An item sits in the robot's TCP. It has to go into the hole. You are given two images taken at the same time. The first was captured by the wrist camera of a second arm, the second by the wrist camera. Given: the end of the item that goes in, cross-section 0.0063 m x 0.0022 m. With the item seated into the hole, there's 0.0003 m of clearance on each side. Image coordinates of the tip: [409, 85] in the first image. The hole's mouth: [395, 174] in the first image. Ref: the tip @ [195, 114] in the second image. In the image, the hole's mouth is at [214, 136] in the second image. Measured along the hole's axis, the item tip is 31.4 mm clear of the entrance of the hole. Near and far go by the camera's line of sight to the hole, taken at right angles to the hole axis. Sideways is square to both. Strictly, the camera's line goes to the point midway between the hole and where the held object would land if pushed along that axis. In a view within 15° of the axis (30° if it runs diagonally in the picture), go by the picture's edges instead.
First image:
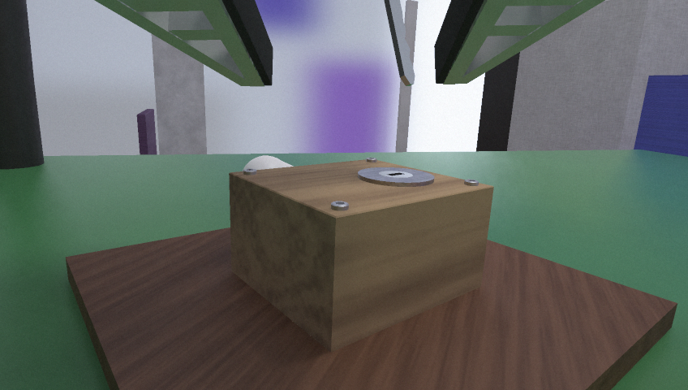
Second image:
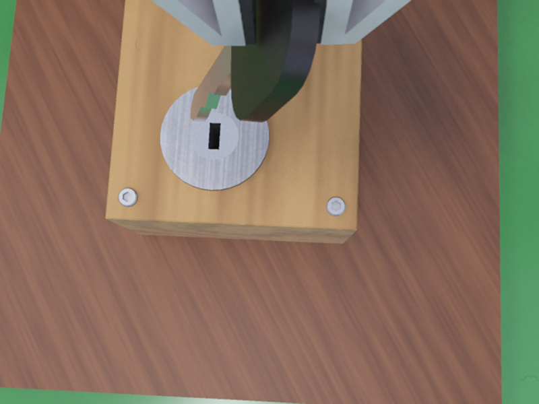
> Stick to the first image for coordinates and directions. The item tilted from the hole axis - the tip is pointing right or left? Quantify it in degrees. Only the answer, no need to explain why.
right, 16 degrees

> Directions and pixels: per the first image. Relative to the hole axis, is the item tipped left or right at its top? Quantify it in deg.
left, 16 degrees

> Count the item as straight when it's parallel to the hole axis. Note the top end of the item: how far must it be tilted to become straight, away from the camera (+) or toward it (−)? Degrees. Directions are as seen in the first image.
-13°

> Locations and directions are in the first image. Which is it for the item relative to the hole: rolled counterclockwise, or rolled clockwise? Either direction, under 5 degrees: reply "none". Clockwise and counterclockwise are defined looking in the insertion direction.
none

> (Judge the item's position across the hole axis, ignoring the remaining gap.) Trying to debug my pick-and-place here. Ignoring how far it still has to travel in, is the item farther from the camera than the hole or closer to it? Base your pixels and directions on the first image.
Farther

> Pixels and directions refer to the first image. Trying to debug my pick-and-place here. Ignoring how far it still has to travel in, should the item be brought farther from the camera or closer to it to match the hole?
Closer
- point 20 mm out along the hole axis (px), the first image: [399, 118]
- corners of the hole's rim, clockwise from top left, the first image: [386, 174], [399, 172], [405, 174], [391, 175]
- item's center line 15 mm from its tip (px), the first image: [401, 43]
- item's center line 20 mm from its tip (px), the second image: [220, 79]
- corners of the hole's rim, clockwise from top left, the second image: [209, 122], [220, 123], [219, 149], [207, 149]
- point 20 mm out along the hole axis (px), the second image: [204, 112]
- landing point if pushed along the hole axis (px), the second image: [213, 151]
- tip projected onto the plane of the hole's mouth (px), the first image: [403, 173]
